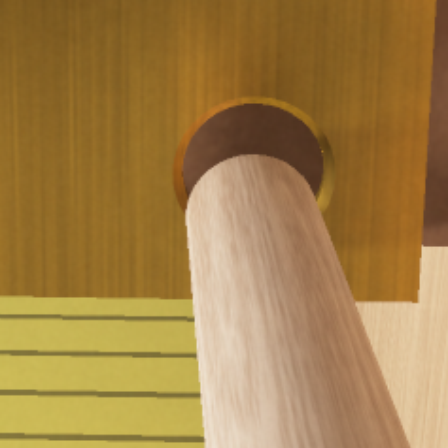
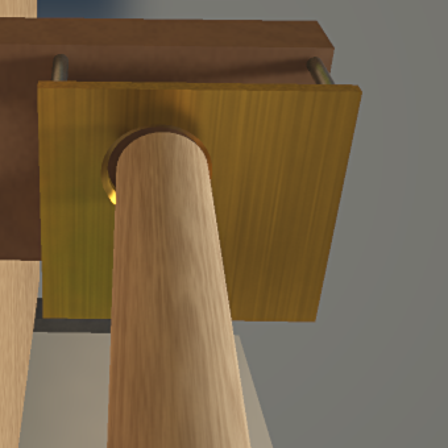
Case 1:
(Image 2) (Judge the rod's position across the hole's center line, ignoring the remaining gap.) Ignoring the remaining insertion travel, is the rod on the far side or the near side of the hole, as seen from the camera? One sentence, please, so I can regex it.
It is on the near side.
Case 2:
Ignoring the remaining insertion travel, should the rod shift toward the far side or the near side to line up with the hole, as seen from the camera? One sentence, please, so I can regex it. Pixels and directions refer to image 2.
It should shift toward the far side.
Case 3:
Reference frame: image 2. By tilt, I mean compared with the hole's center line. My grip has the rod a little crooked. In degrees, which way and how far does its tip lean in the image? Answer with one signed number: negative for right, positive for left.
-2°
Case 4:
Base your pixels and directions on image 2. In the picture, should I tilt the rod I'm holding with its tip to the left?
Yes
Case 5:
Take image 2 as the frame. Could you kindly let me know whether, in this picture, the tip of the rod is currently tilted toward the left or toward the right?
The tip is tilted toward the right.
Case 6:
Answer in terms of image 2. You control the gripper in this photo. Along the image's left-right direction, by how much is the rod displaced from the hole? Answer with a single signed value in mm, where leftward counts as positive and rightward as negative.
-2 mm
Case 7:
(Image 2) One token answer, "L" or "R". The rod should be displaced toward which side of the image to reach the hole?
L
